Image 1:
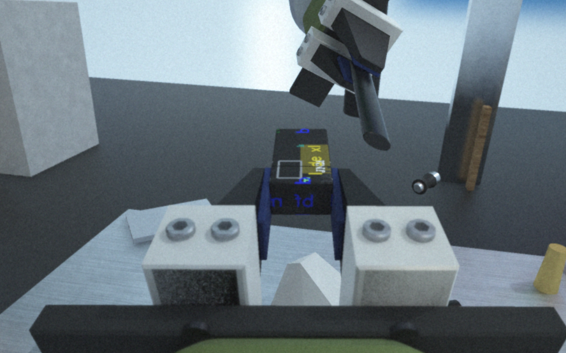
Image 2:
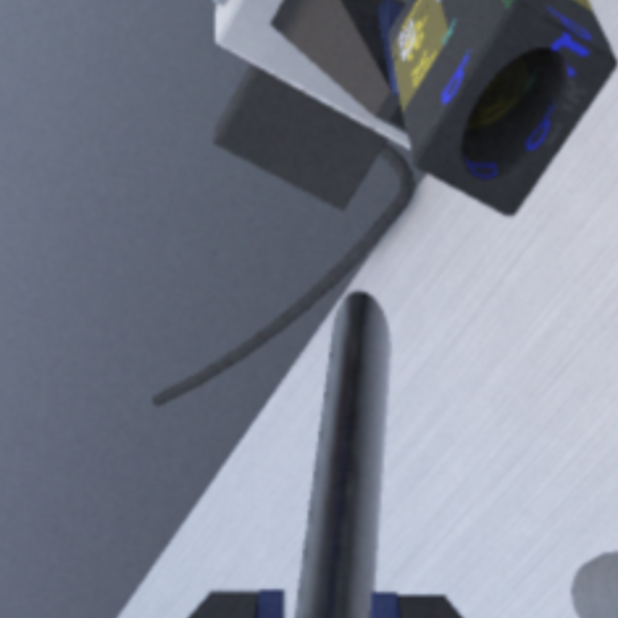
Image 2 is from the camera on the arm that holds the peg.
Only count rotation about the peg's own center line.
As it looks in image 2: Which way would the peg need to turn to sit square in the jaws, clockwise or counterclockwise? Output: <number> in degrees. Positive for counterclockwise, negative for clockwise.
-4

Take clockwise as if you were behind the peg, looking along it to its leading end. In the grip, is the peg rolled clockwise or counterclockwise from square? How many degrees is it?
4 deg counterclockwise

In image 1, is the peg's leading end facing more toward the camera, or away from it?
toward

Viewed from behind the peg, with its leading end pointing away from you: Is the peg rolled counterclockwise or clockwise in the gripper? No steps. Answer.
counterclockwise
